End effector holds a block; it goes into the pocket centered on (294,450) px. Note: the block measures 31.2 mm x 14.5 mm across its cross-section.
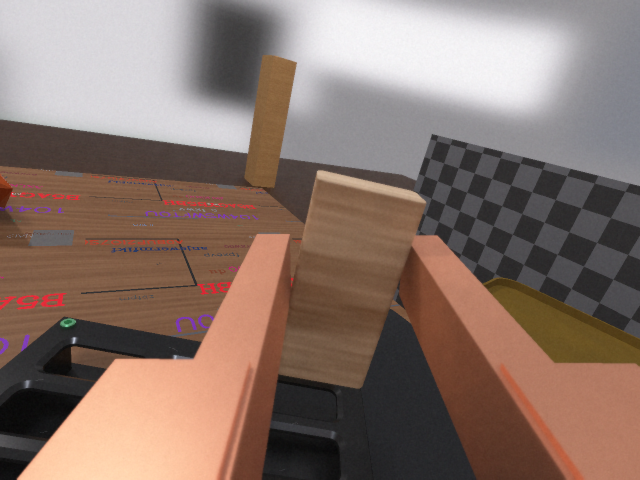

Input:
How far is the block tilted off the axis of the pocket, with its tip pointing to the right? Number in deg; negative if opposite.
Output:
0.0

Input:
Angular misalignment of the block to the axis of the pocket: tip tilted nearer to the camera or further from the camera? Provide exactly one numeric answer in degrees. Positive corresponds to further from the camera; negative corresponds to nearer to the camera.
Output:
0.3

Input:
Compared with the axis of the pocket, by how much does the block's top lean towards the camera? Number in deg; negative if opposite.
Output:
0.3

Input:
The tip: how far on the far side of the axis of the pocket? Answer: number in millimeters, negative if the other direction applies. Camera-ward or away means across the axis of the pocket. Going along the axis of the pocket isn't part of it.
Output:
11.8

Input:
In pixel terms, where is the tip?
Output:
(318, 366)

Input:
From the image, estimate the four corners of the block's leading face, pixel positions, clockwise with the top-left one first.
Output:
(278, 345), (359, 360), (363, 390), (273, 373)

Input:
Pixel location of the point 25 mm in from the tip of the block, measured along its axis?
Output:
(335, 307)

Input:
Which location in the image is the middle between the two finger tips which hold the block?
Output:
(345, 263)

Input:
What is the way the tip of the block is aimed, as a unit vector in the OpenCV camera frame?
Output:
[-0.22, 0.91, 0.36]

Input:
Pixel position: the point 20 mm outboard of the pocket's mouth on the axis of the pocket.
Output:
(306, 408)

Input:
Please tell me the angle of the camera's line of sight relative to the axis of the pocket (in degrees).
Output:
38.3

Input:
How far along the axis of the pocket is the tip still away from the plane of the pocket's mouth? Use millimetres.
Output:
27.9 mm

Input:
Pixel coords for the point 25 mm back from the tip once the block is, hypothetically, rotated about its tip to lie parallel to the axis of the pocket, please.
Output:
(335, 307)

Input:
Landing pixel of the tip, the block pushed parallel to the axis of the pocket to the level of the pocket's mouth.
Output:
(302, 423)
